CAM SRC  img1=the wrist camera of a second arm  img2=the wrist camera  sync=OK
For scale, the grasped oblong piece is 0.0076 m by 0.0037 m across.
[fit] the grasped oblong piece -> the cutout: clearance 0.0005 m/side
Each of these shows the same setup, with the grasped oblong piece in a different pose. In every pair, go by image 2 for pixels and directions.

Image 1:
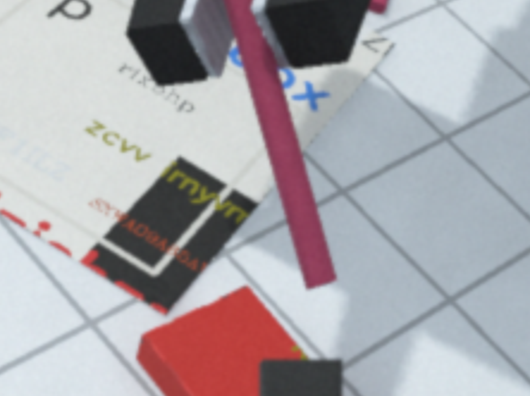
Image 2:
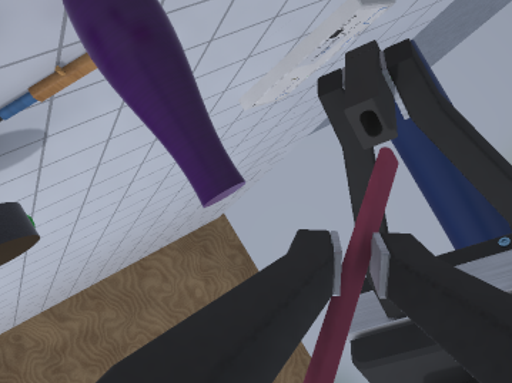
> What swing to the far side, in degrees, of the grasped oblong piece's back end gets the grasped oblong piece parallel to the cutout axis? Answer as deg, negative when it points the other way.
-9

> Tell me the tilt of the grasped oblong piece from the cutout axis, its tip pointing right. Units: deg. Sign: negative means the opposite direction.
15

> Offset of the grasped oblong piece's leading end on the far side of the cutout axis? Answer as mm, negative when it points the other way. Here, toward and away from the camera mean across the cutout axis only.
5.0

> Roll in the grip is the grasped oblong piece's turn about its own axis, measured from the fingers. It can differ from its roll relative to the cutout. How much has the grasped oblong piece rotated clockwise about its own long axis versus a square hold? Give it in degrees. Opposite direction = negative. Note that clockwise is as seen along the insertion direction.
-32

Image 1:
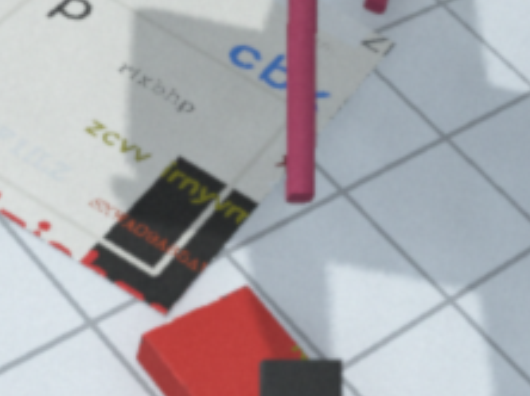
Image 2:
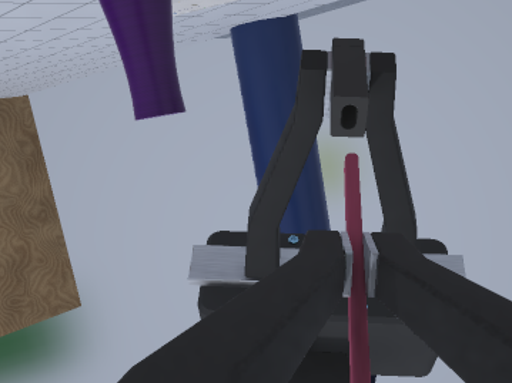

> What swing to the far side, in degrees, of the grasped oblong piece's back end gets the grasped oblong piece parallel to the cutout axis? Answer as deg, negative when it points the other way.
0

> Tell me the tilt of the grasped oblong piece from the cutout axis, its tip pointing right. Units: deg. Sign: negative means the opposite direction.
0

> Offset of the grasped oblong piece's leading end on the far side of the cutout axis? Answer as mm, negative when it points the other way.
0.0

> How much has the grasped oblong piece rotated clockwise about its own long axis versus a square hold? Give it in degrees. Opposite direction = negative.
0

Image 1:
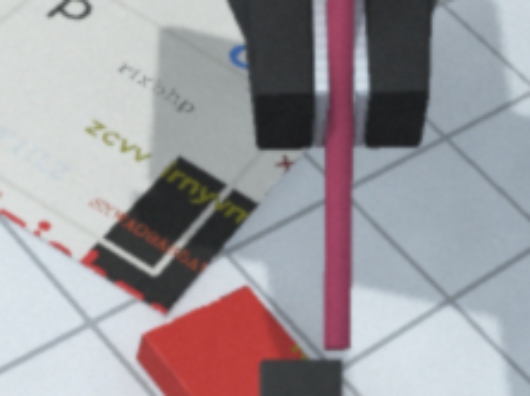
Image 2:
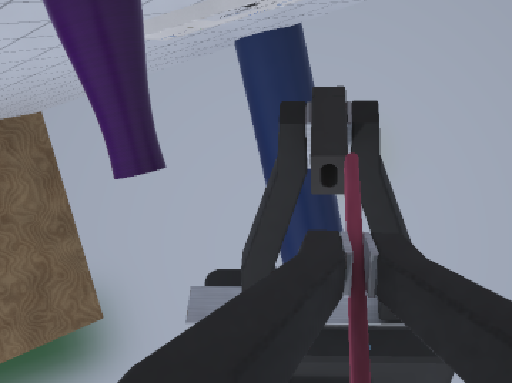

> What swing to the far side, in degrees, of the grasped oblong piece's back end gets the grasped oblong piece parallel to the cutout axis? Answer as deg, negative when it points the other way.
1

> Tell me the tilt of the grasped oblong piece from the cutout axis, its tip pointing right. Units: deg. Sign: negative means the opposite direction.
0

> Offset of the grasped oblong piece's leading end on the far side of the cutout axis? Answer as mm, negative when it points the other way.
-6.0

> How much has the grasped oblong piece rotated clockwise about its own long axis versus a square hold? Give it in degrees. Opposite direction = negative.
0

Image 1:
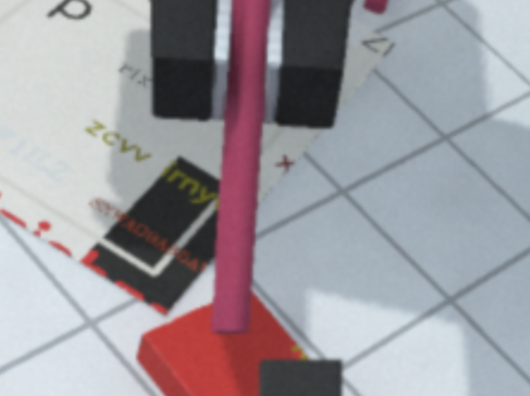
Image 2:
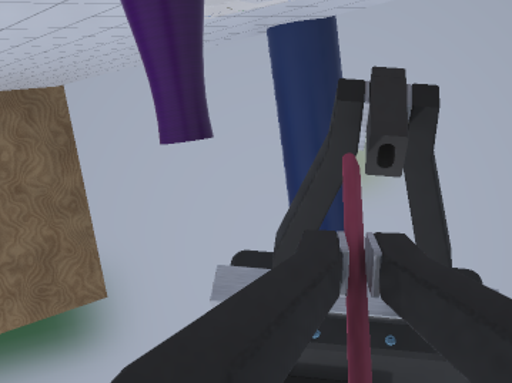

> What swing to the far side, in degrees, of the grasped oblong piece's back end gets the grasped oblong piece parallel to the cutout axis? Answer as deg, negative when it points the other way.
0

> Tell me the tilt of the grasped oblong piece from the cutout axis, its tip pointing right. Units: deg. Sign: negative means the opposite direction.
-4

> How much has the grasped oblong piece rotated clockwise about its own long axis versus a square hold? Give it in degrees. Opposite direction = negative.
-23

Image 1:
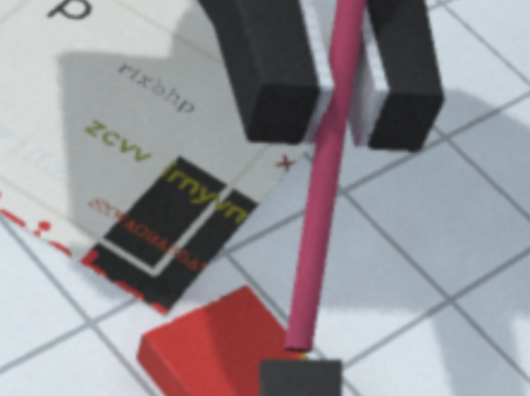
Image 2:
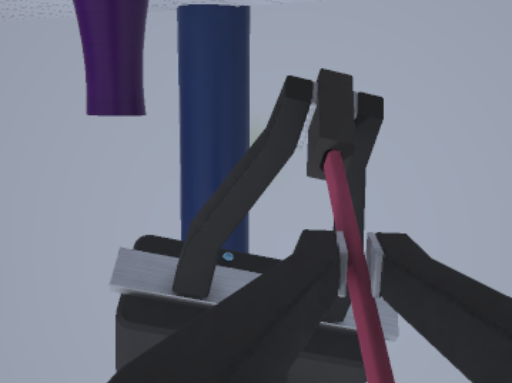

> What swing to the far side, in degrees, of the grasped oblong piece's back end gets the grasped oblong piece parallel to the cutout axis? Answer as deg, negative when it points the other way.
-2

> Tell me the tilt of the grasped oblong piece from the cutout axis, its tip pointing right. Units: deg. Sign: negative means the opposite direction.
-8

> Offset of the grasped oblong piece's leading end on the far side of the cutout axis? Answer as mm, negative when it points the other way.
-1.4

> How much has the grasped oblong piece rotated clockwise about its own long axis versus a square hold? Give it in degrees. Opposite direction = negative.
13
